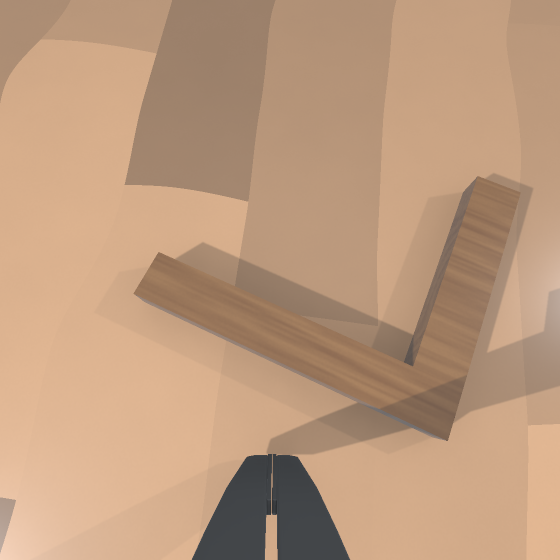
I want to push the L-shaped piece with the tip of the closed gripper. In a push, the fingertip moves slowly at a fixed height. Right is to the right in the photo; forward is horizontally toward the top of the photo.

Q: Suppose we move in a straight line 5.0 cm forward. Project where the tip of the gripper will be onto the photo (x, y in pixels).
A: (274, 311)

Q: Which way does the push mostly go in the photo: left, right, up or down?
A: up

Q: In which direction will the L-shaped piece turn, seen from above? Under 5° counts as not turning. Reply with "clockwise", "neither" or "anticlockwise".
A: clockwise

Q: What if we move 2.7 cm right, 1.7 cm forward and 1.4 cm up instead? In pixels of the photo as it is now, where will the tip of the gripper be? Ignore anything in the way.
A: (359, 405)

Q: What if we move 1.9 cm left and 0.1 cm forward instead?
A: (214, 456)
